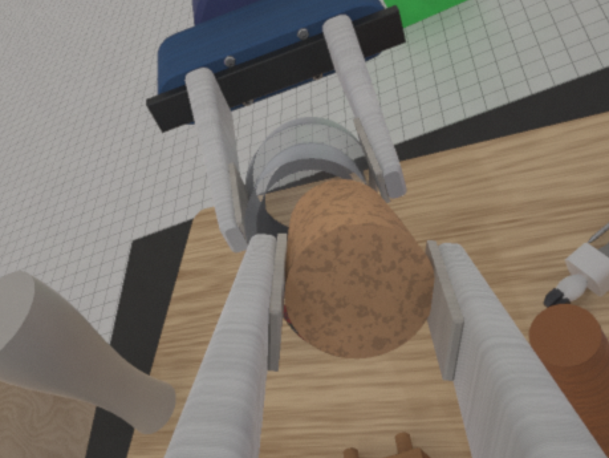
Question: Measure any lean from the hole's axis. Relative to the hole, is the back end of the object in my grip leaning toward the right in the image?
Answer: Yes

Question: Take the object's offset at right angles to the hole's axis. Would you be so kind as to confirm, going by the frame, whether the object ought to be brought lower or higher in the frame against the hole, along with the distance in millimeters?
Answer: Lower, 1.0 mm

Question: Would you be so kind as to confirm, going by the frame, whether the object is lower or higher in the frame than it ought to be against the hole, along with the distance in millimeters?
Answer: Higher, 1.0 mm

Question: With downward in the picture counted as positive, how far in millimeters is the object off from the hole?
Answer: -1.0 mm

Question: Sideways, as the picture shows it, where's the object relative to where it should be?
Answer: Too far right

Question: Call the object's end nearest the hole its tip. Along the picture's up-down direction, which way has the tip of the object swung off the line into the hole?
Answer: Upward

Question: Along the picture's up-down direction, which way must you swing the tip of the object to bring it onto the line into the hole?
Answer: Downward

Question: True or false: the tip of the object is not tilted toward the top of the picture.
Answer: False
